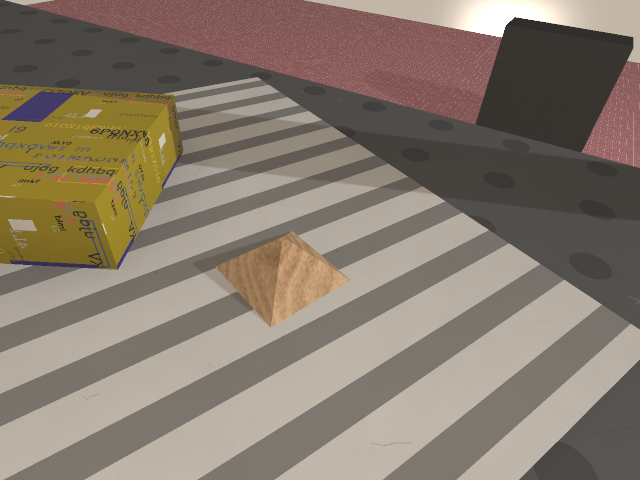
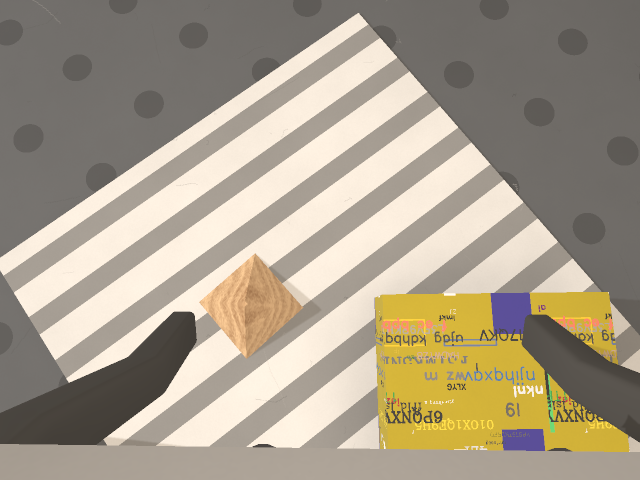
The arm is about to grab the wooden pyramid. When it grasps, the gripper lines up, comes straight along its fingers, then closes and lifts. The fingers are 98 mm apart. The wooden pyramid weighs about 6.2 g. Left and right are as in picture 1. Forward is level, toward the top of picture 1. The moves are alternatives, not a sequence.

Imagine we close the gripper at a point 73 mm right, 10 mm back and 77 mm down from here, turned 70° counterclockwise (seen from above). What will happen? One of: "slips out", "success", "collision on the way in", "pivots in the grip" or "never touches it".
never touches it

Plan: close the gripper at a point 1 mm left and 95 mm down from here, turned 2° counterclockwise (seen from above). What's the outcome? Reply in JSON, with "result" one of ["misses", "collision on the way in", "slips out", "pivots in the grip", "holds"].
{"result": "collision on the way in"}

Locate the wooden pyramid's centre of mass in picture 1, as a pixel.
(282, 264)

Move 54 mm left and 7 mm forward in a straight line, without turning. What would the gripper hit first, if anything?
Nothing

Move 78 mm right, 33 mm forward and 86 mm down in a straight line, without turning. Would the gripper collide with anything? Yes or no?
No
